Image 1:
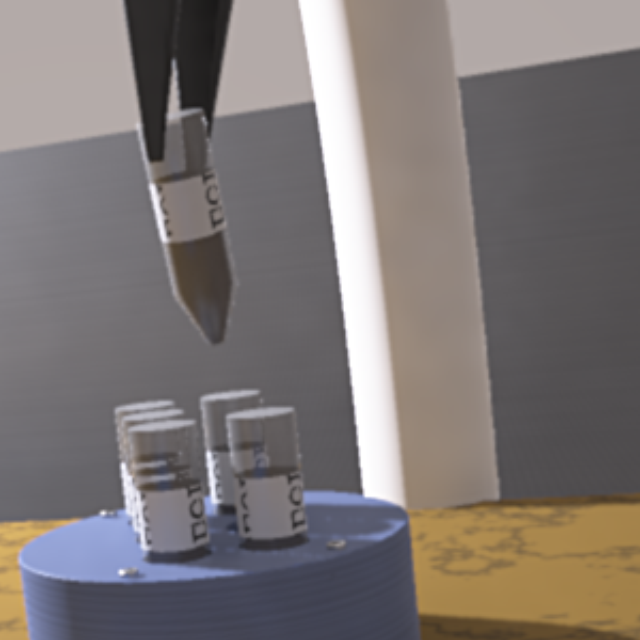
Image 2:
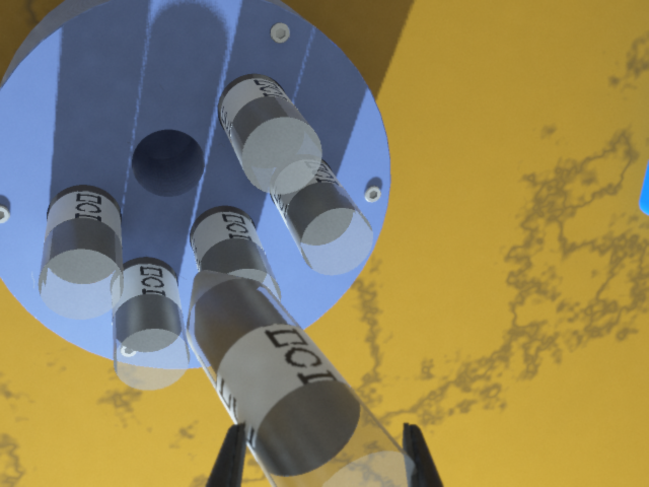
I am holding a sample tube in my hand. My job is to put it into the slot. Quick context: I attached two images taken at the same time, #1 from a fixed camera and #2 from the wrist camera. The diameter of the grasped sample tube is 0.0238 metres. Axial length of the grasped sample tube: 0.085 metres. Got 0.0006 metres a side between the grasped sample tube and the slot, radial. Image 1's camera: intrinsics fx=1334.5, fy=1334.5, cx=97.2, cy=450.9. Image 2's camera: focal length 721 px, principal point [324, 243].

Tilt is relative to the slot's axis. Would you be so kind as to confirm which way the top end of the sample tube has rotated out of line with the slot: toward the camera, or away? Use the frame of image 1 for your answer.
Toward
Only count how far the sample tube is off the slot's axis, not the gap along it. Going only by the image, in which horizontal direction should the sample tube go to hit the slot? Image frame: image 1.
Rightward
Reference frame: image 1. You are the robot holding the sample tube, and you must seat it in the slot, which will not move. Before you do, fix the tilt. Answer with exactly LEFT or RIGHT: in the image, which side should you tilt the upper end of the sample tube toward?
RIGHT
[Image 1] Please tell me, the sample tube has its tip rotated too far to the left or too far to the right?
Too far to the right.
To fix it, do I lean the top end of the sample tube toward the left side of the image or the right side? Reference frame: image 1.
Right side
